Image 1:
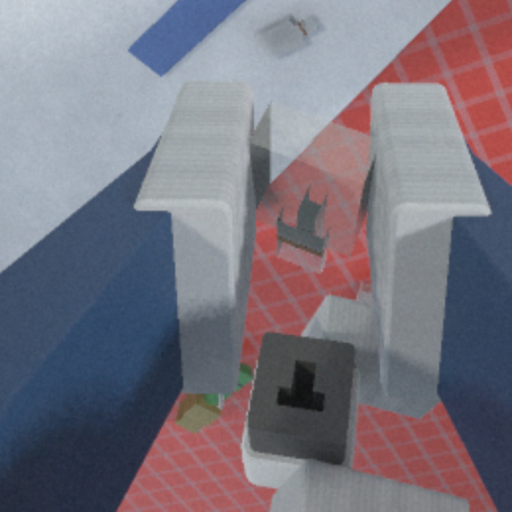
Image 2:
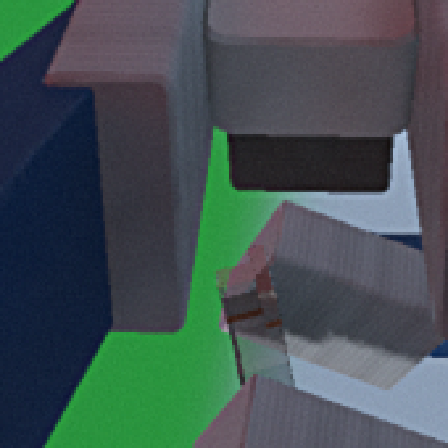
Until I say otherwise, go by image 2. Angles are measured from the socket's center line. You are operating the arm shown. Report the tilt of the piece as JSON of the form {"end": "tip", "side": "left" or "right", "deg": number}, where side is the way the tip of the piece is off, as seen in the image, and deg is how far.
{"end": "tip", "side": "left", "deg": 6}

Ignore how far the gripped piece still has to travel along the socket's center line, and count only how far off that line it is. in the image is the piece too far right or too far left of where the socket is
too far left

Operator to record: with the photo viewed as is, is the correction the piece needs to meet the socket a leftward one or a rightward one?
Rightward

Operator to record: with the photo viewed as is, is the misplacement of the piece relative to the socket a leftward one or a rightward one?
Leftward

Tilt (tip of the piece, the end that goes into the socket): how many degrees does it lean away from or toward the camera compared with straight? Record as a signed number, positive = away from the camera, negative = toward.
3°

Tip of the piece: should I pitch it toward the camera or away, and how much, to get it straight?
Toward, 3°

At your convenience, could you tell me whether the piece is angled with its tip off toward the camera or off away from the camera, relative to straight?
Away

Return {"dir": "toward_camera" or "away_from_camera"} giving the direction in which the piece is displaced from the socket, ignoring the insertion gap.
{"dir": "away_from_camera"}

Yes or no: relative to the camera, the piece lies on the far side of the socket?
Yes

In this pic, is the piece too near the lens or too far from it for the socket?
Too far
